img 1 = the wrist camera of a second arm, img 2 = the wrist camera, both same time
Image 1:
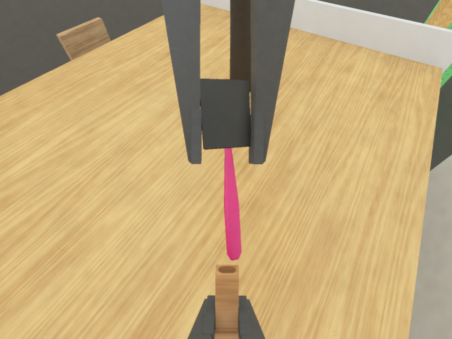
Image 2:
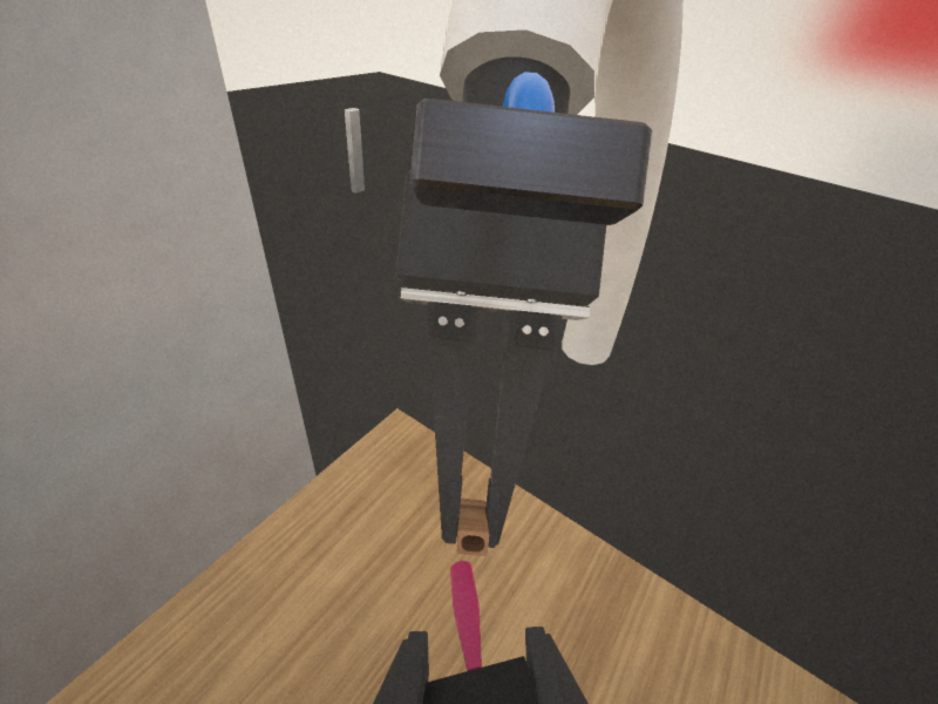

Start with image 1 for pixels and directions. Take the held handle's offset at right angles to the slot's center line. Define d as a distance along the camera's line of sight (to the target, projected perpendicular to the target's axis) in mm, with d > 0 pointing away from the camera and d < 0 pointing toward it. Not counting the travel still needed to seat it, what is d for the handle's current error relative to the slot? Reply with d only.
9
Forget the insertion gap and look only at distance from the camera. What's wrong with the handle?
Too far from the camera.
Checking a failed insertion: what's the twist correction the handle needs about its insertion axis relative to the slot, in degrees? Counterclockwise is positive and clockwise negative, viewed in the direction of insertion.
-18°
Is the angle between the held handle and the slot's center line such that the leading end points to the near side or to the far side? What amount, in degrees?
Near side, 1 degree
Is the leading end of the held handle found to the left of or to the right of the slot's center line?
Right
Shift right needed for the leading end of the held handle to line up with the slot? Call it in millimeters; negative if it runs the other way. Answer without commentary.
-5
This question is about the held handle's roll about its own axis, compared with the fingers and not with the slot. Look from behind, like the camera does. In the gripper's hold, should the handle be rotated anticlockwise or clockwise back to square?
It should be rotated clockwise by 10 degrees.
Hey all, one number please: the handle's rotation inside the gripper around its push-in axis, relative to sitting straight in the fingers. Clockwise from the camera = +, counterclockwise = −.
-10°
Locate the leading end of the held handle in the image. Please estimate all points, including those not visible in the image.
[234, 258]
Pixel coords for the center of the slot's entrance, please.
[227, 269]
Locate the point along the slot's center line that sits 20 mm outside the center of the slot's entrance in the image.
[227, 237]
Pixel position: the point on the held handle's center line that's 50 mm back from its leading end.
[230, 181]
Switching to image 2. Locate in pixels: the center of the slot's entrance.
[473, 543]
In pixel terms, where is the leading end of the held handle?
[460, 565]
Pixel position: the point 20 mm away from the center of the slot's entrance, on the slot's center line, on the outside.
[474, 562]
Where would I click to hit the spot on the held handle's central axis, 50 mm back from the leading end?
[469, 631]
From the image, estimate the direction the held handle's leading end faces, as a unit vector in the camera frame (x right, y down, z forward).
[-0.08, 0.04, 1.00]
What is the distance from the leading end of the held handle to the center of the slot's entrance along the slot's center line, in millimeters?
2 mm
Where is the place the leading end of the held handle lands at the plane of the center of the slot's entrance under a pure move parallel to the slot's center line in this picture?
[460, 563]
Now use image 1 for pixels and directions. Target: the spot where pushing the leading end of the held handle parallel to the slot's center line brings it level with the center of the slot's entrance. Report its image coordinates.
[234, 261]
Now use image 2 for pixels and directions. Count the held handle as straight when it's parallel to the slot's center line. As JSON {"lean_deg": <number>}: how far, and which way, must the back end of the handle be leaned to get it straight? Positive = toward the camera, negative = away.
{"lean_deg": 2}
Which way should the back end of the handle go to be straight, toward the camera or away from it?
Toward the camera, by 2°.
